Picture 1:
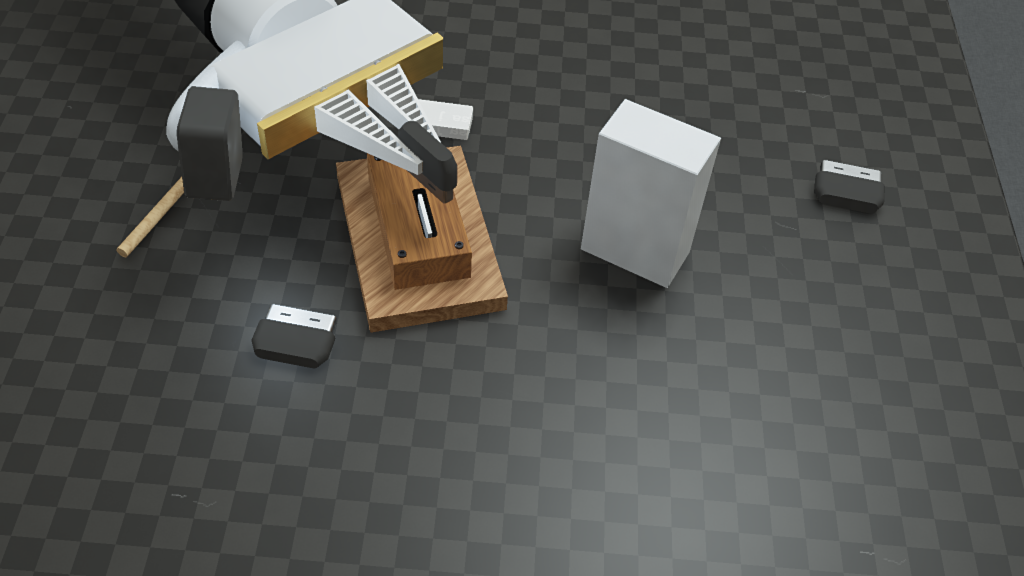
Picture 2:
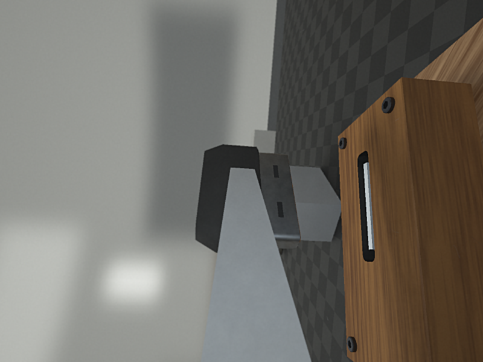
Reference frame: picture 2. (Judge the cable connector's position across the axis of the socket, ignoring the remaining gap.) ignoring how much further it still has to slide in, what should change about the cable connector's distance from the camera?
make it closer
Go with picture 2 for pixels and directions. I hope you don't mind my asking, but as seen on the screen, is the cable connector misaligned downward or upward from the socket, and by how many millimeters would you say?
Upward, 1.0 mm
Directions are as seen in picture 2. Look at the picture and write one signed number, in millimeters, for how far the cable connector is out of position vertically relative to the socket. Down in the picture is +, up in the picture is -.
-1.0 mm
